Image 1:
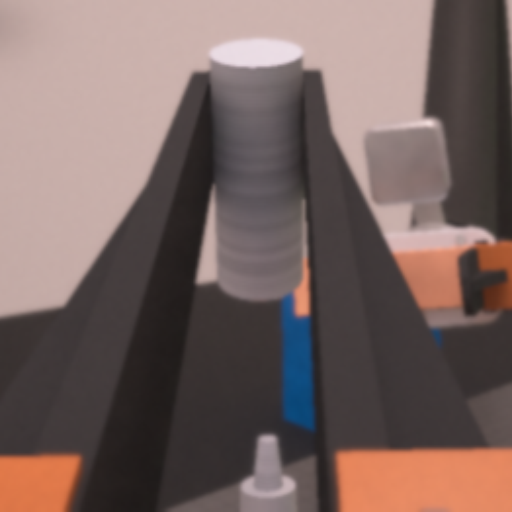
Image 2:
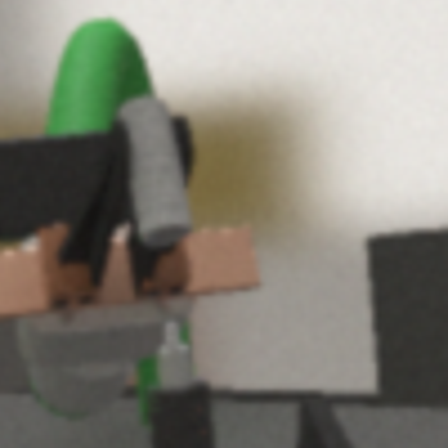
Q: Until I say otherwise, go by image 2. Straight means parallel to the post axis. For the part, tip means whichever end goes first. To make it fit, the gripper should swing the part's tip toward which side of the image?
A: Left

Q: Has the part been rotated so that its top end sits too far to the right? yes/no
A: no

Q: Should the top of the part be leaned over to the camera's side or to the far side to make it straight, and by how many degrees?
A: To the camera's side, 21 degrees.

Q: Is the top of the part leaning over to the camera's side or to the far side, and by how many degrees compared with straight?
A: To the far side, 21 degrees.

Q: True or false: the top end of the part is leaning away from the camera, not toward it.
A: True

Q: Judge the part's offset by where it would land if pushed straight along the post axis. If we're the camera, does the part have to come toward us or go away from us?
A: away from us

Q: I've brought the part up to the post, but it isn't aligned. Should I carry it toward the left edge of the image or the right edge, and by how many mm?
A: The left edge, 1 mm

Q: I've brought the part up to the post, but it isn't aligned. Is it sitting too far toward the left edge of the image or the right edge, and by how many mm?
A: The right edge, 1 mm
